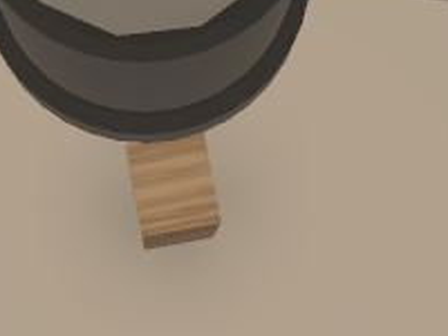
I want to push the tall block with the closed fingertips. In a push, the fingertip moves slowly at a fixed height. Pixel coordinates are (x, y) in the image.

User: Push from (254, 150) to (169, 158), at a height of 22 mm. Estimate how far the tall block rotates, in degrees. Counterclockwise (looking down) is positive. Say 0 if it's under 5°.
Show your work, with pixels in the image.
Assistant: In the image, it goes mostly left.
The center of mass is at (172, 194). Projected to the push's height, it's at (171, 199).
The push's line passes above the center of mass.
Pushing left, above the center of mass, turns it counterclockwise.
Answer: 38
